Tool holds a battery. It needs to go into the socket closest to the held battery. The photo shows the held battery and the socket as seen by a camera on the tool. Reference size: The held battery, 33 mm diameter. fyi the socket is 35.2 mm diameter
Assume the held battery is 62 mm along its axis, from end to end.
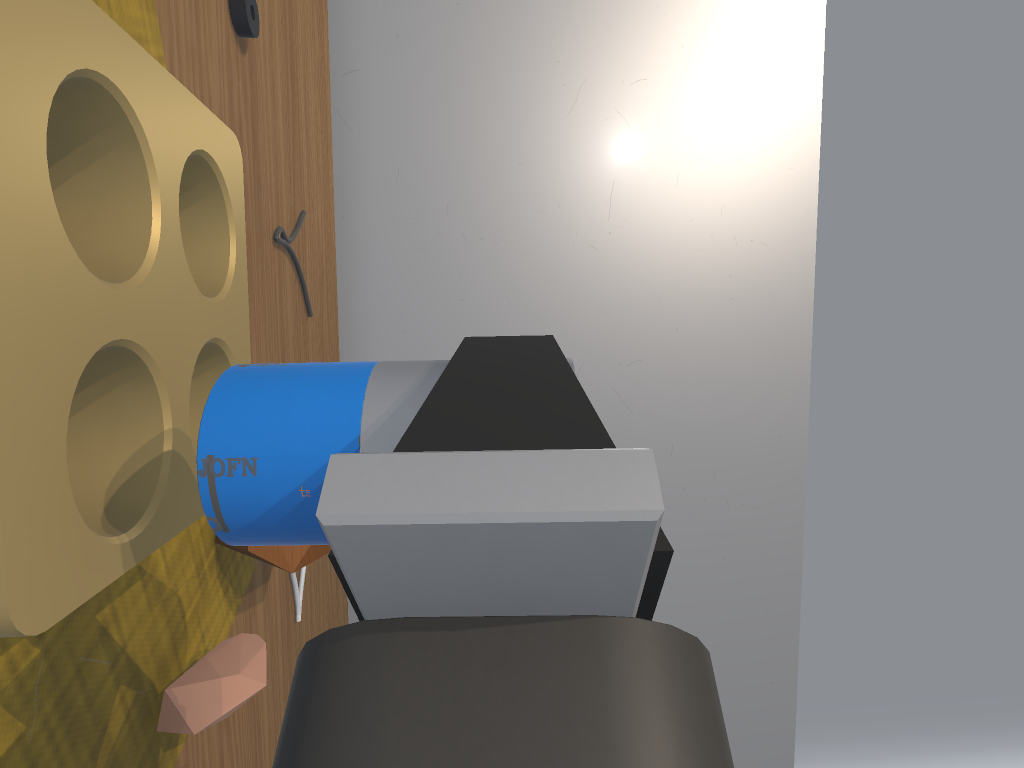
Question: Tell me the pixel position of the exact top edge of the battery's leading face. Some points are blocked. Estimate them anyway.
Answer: (243, 364)
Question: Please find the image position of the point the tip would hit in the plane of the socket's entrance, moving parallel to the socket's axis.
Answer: (117, 456)
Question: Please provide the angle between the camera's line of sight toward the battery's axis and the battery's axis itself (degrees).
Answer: 66
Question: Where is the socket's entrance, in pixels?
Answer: (127, 440)
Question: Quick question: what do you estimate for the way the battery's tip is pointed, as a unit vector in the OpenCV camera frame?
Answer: [-1.00, 0.02, 0.02]
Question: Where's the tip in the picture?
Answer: (241, 453)
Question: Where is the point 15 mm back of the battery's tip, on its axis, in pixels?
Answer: (322, 452)
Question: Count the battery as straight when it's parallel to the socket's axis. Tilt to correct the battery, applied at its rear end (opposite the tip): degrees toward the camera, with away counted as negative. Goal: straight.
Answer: -7°
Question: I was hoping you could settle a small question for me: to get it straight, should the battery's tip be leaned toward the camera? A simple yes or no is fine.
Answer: Yes
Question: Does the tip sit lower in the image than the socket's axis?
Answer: Yes
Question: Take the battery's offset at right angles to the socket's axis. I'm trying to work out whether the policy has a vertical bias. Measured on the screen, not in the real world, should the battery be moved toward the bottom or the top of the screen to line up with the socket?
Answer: Top
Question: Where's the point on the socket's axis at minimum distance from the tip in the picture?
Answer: (247, 437)
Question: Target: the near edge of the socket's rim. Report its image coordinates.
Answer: (71, 440)
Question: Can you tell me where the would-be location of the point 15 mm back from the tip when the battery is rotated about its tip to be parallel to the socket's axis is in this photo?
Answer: (325, 451)
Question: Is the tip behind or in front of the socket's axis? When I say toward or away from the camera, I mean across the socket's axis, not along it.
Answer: In front
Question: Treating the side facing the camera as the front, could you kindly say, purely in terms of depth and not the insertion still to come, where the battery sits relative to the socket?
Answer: In front of it
